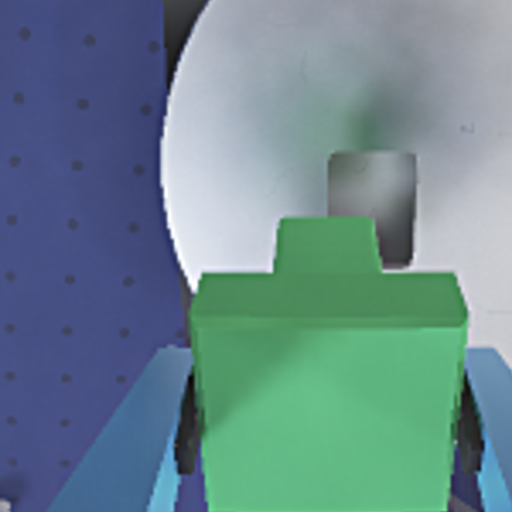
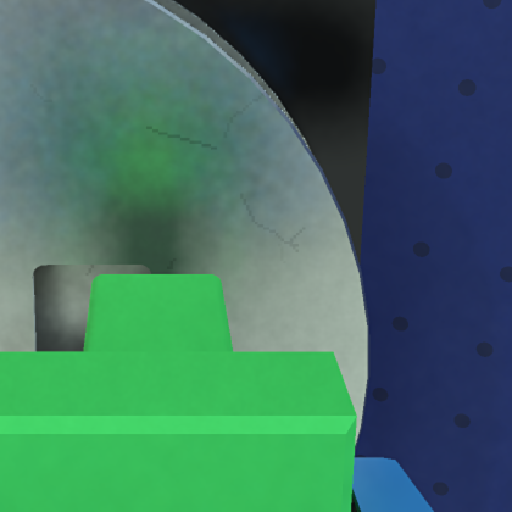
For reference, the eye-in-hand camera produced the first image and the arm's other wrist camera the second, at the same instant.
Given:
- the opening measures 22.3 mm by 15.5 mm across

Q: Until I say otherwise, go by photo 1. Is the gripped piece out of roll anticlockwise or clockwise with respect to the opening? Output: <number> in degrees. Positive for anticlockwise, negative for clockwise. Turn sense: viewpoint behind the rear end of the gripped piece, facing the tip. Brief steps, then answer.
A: Across its tip, its midline runs from (284,276) to (366,276)
Matched to the opening, that would run from (284,276) to (366,276)
So it's rolled about 0°
Answer: 0

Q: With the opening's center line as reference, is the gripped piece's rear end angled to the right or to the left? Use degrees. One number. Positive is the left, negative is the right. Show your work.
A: Tip at (325,276)
30 mm back along its center line: (327,385)
If it were straight, that would be at (325,385)
The difference has a component of 2.6 px to the right
At about 7.92 px/mm, that's 2.6 / 7.92 = 0.3 mm
Its rear end leans asin(0.3 / 30) = 1° that way, so its tip points to the left
Answer: -1

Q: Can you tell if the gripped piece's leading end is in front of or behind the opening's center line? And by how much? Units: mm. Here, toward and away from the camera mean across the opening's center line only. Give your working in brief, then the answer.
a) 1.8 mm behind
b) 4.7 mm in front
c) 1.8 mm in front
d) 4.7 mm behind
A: Photo 1: tip at (325,276), opening at (372,212)
Photo 2: tip at (156,356), opening at (93,342)
Let g be the gap along the axis, d the offset away from photo 1's camera, and s the offset to the right in photo 1
s ≈ -8.5 mm
In photo 1 it looks 9.3 mm out along the axis: 0.4 g + 0.92 d + 0.07 s = 9.3
In photo 2 it looks 1.0 mm out along the axis: 0.46 g - 0.88 d + 0.14 s = 1.0
Solving: g = 13.8 mm, d = 4.7 mm
Answer: d
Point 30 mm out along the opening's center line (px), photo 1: (383,296)
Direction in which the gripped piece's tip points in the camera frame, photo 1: [0.00, -0.28, 0.96]
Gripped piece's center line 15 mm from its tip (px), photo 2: (157,425)
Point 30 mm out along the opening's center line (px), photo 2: (82,476)
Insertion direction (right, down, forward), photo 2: [-0.01, -0.28, 0.96]
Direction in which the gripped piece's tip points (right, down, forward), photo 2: [0.00, -0.28, 0.96]
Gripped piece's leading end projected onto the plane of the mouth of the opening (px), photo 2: (154,305)
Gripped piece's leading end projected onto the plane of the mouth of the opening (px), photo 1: (325,240)
